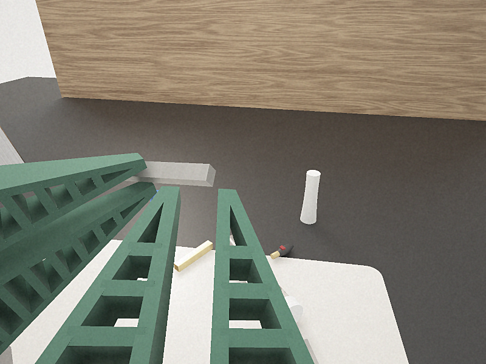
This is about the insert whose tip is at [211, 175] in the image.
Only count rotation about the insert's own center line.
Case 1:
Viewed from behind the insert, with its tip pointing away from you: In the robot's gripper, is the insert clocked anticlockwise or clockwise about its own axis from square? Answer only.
clockwise
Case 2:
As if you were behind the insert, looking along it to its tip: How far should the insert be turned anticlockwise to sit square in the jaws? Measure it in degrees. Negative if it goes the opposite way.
32
